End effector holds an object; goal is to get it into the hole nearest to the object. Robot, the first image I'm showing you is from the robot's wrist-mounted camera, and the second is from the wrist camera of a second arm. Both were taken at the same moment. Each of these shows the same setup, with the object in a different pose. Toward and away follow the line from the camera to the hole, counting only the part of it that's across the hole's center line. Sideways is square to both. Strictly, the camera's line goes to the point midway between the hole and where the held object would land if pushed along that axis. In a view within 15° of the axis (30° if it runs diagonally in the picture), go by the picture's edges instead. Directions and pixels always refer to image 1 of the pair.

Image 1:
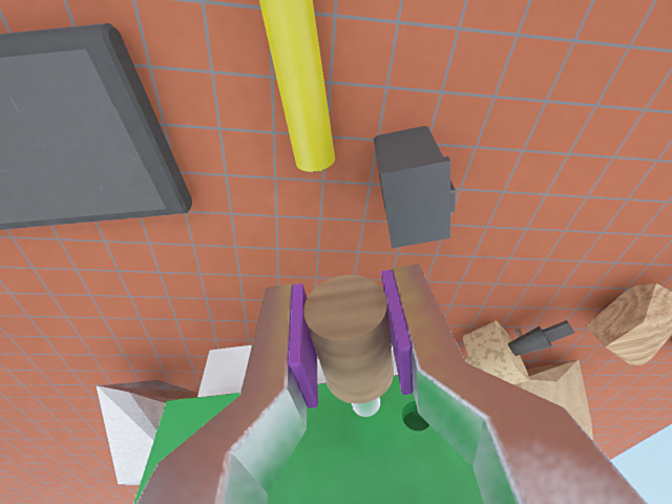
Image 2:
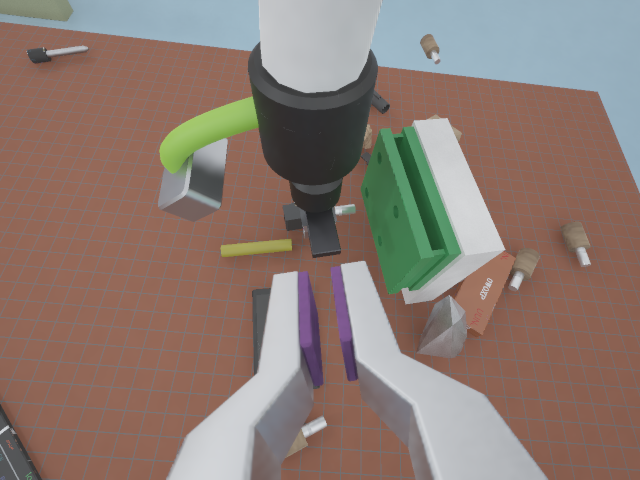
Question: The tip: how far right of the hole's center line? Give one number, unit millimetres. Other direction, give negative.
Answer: -13.2
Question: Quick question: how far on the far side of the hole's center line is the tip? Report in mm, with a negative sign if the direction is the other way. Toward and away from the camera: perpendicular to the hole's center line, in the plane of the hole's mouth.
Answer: -1.0
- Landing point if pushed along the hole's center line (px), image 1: (370, 422)
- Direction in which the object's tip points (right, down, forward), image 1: [0.14, 0.76, 0.64]

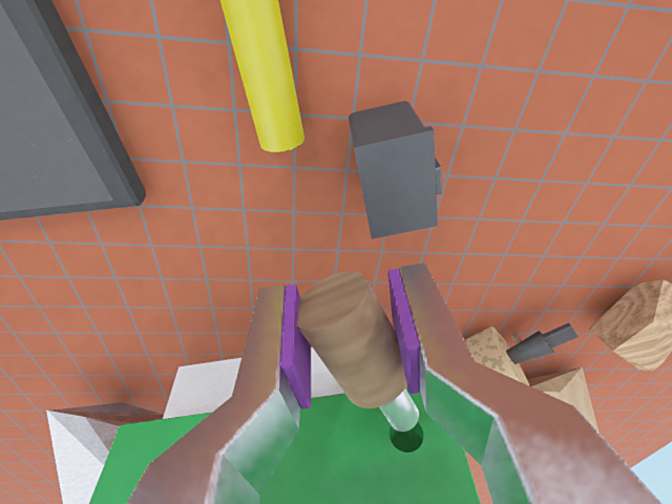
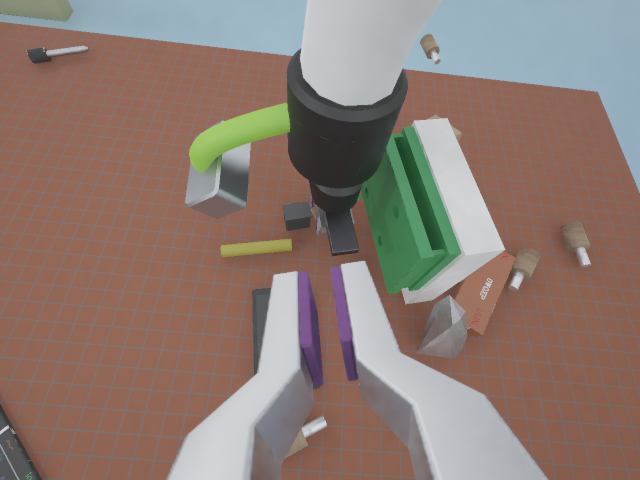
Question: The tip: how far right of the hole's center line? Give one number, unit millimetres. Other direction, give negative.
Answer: -0.1
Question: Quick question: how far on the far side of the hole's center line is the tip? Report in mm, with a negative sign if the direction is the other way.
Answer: 1.7
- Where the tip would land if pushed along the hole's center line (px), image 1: (405, 427)
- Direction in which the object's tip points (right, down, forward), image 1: [0.44, 0.79, 0.43]

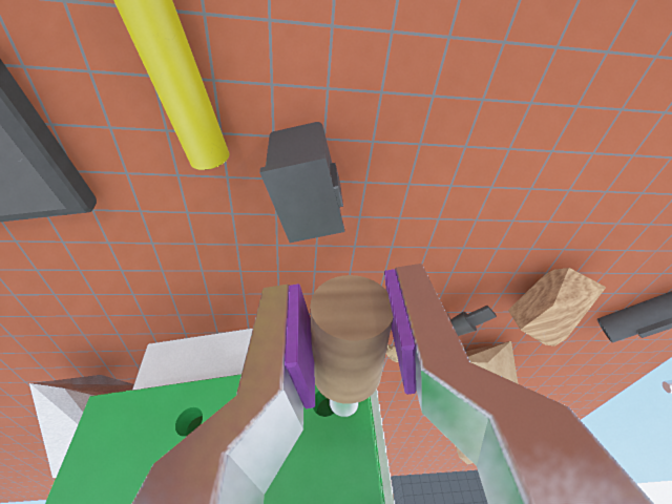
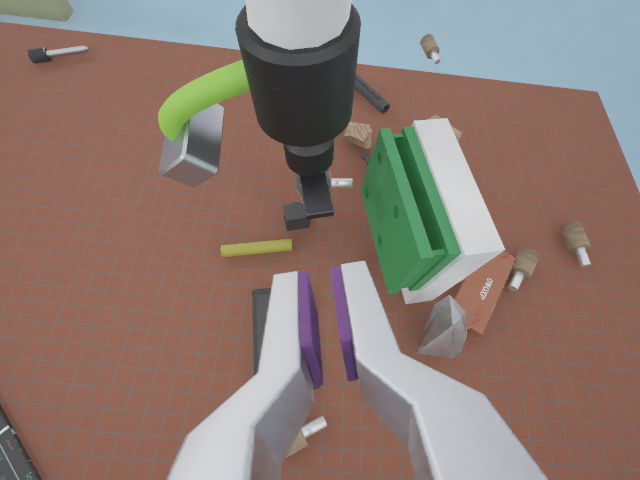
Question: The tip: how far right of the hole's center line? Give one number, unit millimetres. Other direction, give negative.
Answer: 4.5
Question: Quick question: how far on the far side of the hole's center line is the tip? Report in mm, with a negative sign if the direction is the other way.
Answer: -7.3
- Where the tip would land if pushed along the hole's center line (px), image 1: (349, 418)
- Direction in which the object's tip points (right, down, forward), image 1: [-0.04, 0.76, 0.65]

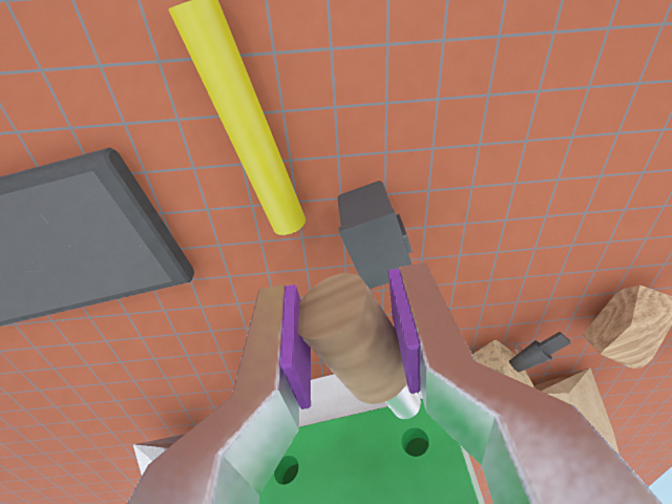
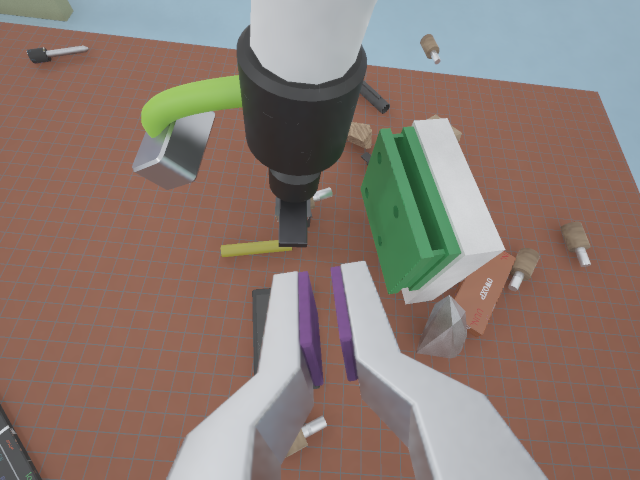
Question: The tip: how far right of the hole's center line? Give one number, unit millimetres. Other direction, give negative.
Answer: 1.5
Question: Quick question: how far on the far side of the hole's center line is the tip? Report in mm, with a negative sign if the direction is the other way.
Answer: -3.8
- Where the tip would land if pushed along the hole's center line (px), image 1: (424, 452)
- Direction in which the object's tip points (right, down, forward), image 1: [0.47, 0.72, 0.51]

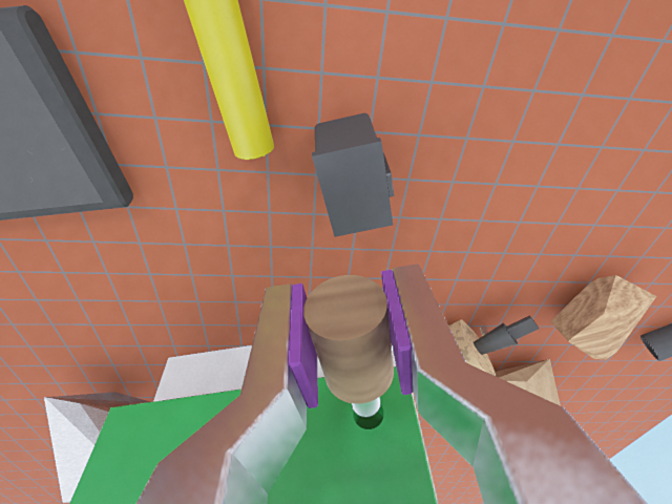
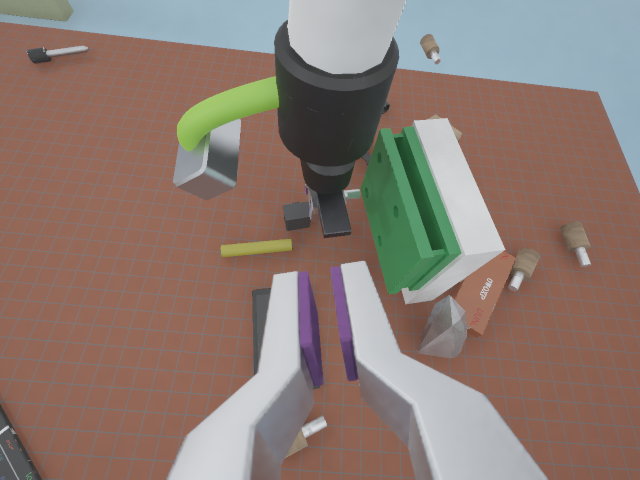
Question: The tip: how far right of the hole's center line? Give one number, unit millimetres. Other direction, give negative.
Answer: 0.0
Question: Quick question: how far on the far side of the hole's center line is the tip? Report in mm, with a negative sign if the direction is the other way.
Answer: 0.0
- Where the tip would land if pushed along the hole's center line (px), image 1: (368, 413)
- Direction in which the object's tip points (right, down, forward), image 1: [0.14, 0.76, 0.64]

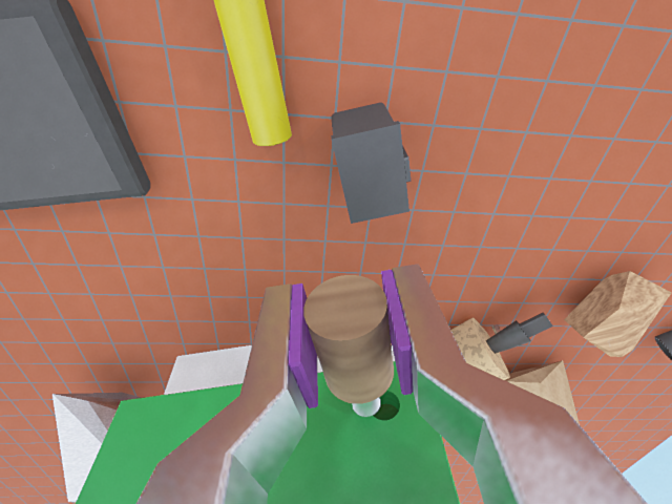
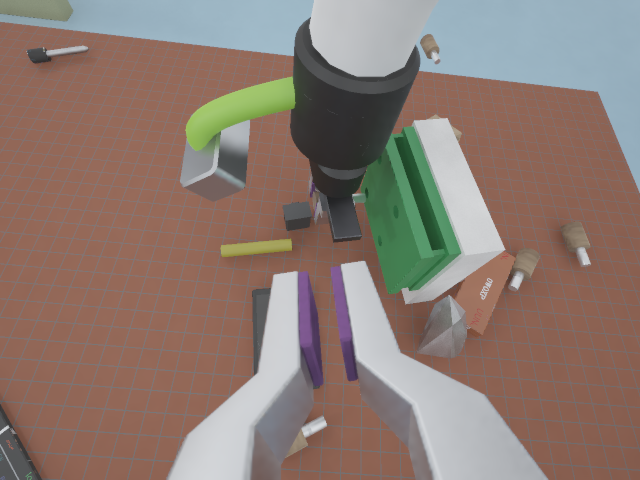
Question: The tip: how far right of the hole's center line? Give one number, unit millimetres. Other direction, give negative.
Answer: -4.6
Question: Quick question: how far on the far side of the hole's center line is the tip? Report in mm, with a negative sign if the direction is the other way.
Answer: -0.4
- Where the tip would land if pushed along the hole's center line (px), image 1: (367, 409)
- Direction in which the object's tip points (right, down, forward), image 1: [0.14, 0.76, 0.64]
